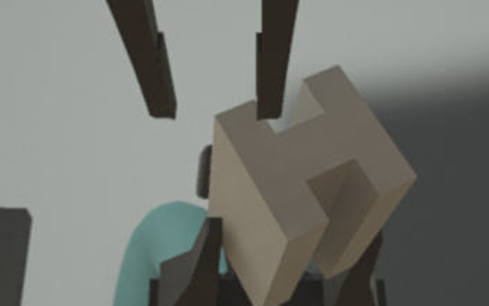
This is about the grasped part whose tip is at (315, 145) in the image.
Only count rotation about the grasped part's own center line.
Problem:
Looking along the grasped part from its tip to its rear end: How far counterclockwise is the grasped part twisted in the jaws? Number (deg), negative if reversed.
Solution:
27
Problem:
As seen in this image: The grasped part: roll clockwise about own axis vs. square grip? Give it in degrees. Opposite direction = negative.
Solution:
-27
